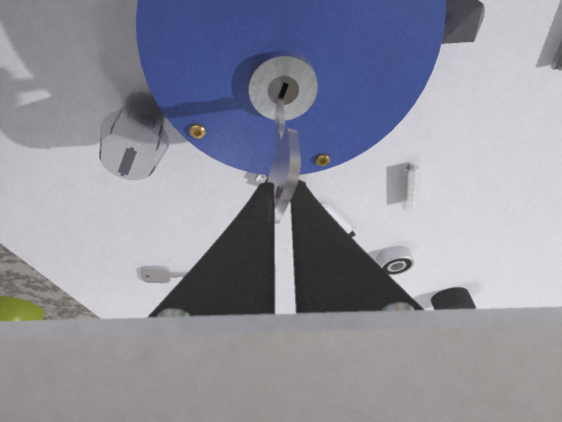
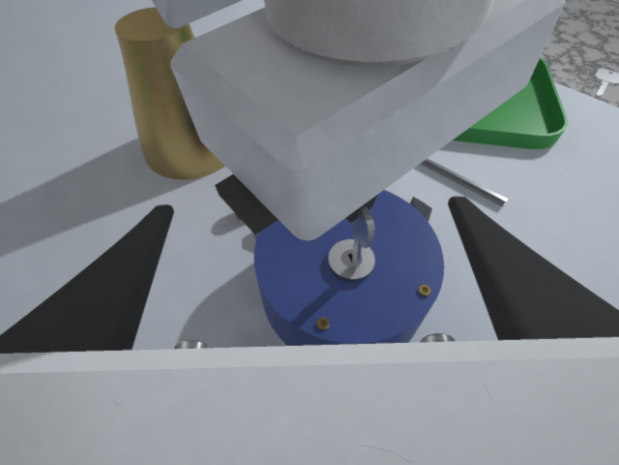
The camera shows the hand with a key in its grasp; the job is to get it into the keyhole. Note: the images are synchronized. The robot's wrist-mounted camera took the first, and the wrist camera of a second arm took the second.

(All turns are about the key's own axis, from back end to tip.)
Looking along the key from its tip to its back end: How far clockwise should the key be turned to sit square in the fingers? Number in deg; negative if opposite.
18

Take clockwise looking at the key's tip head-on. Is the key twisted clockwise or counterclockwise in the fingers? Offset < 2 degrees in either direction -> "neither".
Counterclockwise

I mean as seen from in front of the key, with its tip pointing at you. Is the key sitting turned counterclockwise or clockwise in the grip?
Counterclockwise
